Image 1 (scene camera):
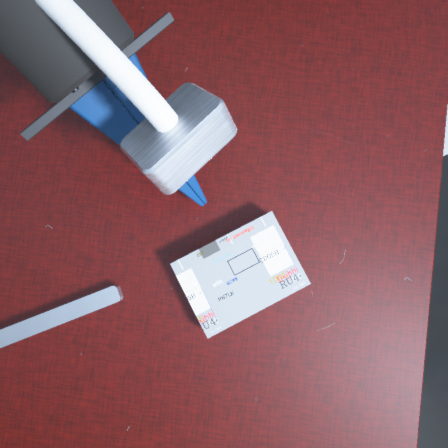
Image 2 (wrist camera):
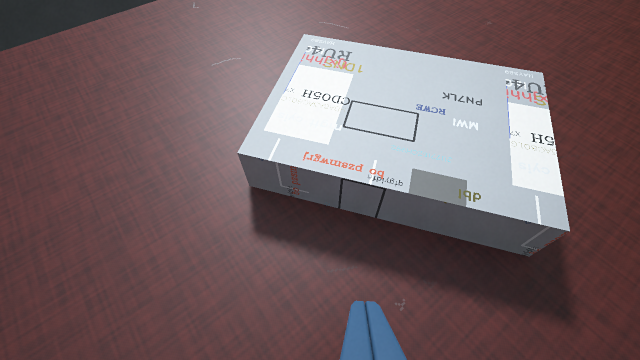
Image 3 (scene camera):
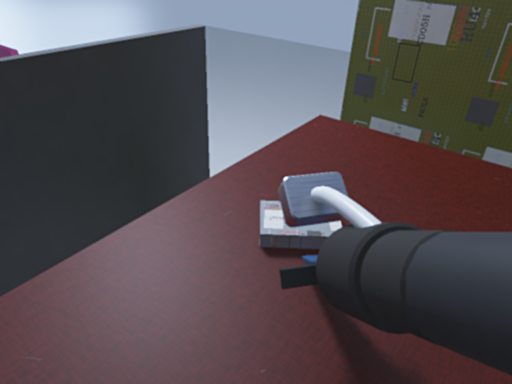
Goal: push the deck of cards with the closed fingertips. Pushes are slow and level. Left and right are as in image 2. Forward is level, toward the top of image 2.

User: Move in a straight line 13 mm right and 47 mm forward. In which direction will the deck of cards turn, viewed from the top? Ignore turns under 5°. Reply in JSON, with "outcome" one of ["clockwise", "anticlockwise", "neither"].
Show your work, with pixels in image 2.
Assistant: The push goes from (364, 307) to (392, 157).
In image 2, it goes mostly up.
The center of mass is at (399, 128). Projected to the push's height, it's at (402, 118).
The push's line passes through the center of mass.
Pushing up, through the center of mass, slides it with almost no turn.
Answer: {"outcome": "neither"}

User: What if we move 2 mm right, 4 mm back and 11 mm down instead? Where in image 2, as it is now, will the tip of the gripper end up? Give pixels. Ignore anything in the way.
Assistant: (366, 331)

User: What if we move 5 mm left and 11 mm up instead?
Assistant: (346, 300)

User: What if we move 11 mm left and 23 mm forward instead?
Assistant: (320, 223)
